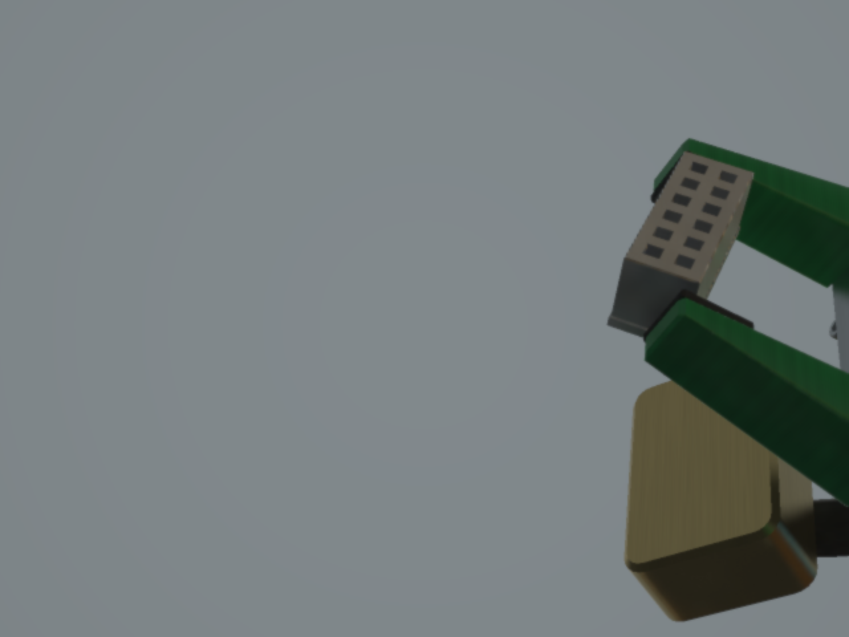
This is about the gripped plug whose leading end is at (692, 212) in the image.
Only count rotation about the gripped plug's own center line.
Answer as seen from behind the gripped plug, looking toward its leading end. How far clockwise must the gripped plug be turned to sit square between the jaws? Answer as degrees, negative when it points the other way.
16
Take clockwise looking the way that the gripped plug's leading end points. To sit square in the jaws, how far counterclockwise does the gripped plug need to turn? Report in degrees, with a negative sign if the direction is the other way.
-16
